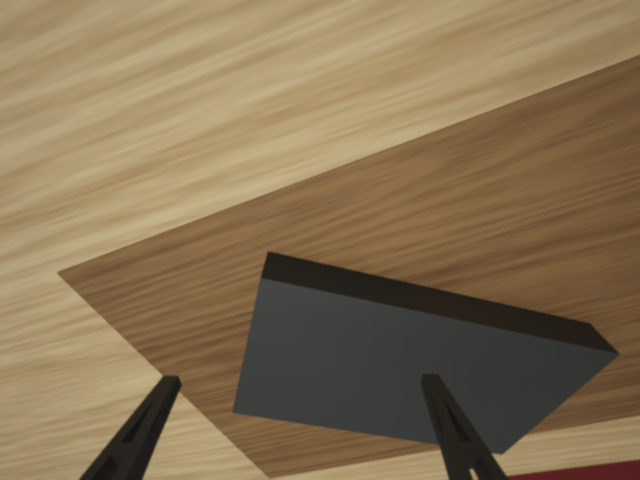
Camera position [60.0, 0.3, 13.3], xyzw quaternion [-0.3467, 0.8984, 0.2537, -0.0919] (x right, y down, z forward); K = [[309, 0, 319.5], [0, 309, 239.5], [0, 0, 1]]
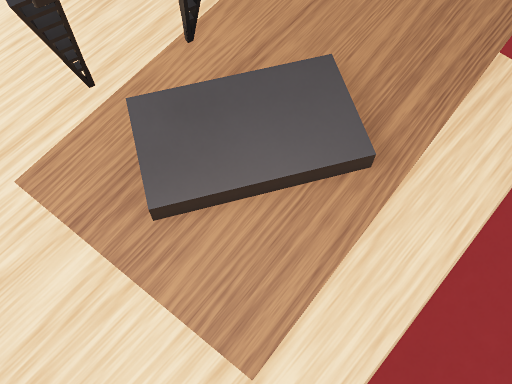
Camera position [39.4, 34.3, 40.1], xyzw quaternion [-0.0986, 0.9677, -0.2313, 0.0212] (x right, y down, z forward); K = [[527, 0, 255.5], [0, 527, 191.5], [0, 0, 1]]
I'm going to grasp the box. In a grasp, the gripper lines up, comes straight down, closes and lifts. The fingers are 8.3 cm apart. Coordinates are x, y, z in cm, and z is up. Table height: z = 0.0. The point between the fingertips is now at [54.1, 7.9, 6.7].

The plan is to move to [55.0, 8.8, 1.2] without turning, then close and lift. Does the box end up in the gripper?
No

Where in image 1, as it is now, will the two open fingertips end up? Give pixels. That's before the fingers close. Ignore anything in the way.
[200, 281] and [367, 279]

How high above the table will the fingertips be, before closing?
1.2 cm

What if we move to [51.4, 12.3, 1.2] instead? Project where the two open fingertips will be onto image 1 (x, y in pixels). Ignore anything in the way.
[223, 348] and [365, 347]

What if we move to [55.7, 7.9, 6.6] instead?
[139, 357] and [389, 355]

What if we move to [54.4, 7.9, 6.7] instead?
[173, 376] and [416, 375]

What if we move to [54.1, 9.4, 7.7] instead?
[146, 427] and [394, 426]
